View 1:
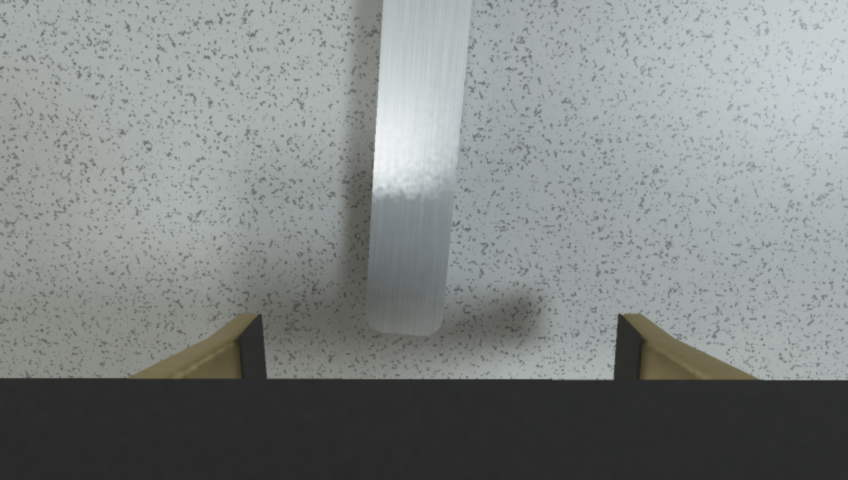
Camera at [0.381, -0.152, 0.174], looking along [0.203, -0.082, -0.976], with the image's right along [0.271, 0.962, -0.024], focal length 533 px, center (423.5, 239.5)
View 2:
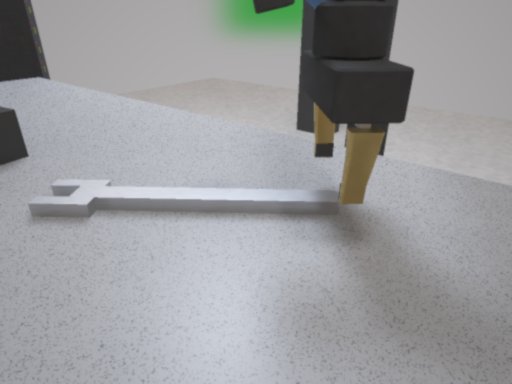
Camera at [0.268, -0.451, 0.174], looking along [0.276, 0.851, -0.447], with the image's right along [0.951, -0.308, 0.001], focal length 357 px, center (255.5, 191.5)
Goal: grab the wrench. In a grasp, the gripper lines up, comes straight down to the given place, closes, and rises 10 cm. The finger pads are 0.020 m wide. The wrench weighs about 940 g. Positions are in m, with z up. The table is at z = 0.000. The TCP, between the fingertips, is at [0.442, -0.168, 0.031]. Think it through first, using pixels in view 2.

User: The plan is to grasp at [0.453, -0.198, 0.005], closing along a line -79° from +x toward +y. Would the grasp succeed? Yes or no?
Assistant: Open fingertips: [324, 190] and [400, 237]
Their height above the table: 0.005 m
Way in: clear.
The fingers overlap it by 0.009 m from their tips.
They only catch its edge, so the first finger pushes it aside.
Answer: No
